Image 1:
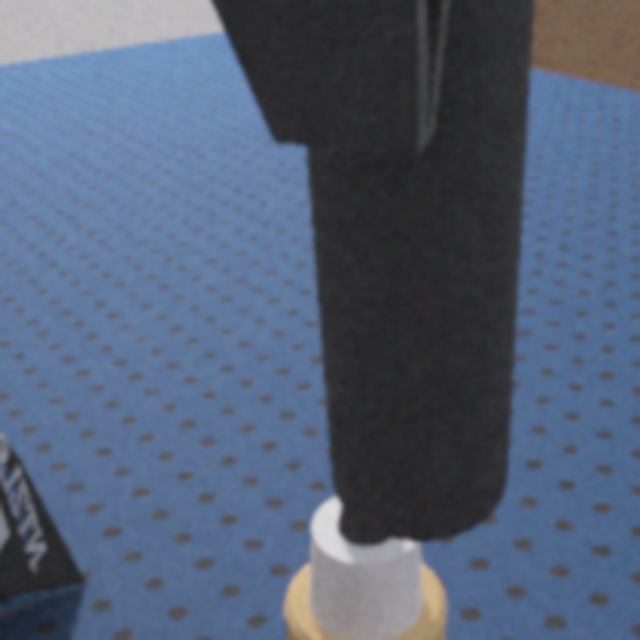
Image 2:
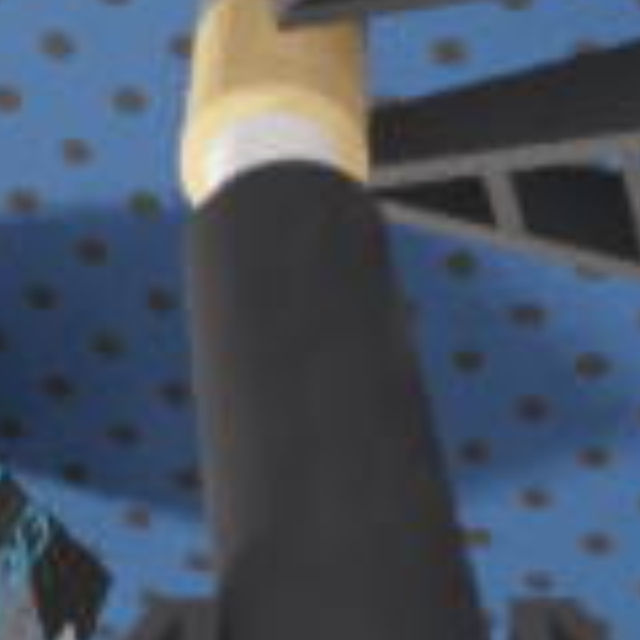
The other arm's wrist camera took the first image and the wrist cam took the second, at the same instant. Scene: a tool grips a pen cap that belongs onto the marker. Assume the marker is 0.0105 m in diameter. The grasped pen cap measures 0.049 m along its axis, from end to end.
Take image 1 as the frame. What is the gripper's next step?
Swing the pen cap's tail end 7 deg away from the camera, pivoting on its leading end. Shift the pen cap 4.4 mm left and 2.6 mm away from the camera. Then push it straight on.
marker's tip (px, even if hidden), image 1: (366, 474)
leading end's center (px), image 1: (419, 474)
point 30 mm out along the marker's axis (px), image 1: (367, 152)
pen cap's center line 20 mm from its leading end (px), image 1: (417, 283)
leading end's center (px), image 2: (285, 243)
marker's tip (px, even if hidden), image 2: (266, 281)
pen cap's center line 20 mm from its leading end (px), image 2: (317, 433)
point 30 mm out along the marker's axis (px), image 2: (246, 588)
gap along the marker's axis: 2.3 mm
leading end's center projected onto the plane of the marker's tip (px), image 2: (286, 224)
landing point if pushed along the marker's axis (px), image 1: (418, 496)
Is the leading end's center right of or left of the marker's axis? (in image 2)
right
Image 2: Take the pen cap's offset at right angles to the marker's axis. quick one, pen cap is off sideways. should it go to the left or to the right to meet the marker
to the left
